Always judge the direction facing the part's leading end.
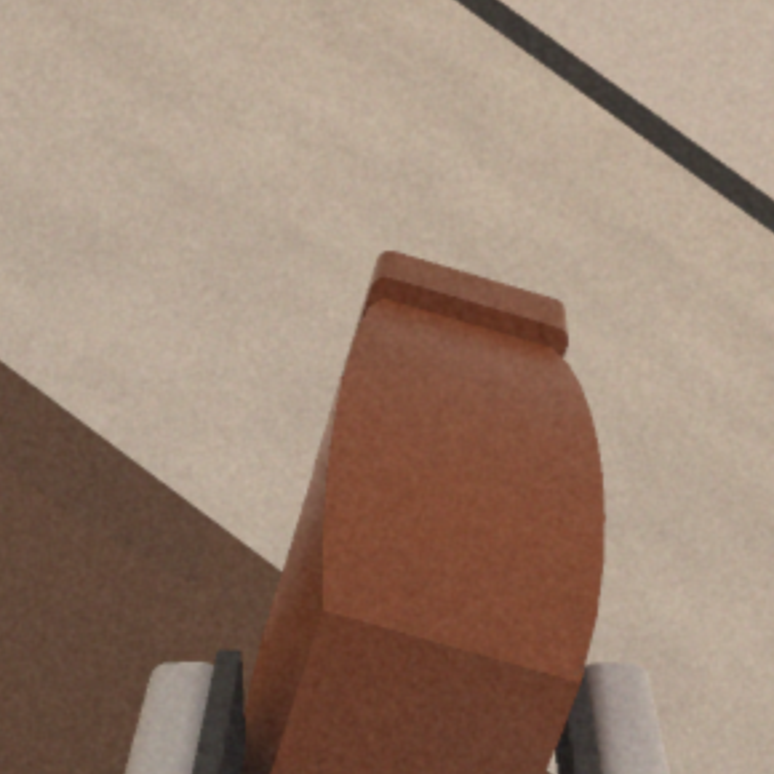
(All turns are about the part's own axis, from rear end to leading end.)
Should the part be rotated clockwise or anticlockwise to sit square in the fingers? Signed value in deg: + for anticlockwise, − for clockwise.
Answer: -17
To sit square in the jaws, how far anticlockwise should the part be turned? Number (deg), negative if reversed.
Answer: -17
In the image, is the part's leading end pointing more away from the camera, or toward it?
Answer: Away
